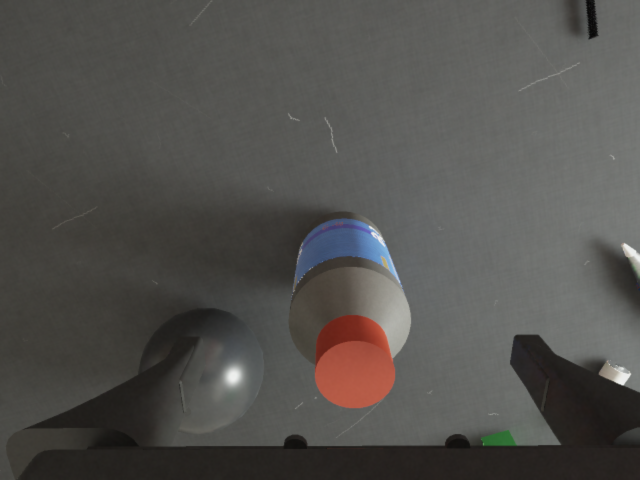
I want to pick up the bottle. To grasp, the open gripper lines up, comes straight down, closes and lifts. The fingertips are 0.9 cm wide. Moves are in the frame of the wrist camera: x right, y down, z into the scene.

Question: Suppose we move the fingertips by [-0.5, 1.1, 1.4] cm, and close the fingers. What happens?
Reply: It's held firmly, and lifts cleanly.
